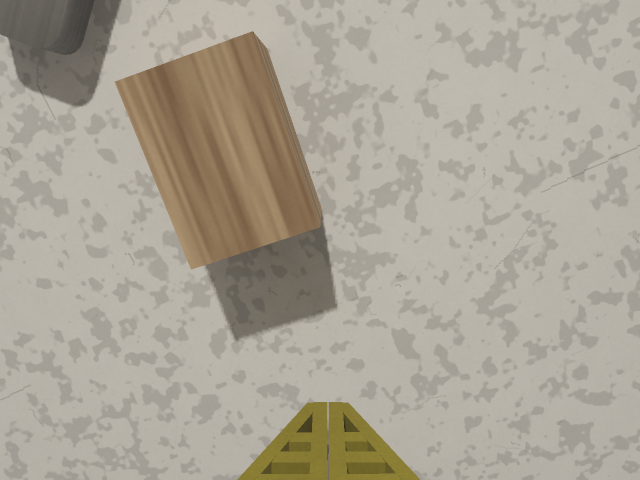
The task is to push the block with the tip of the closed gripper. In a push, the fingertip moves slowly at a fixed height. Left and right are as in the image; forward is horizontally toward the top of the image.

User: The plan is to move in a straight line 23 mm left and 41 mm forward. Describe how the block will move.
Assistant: It slides, and turns clockwise by about 20° (seen from above).

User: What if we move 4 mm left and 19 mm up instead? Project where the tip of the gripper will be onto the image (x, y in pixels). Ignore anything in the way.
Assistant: (306, 477)

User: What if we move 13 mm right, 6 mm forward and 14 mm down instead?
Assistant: (379, 365)

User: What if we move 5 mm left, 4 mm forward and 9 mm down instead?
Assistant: (308, 384)
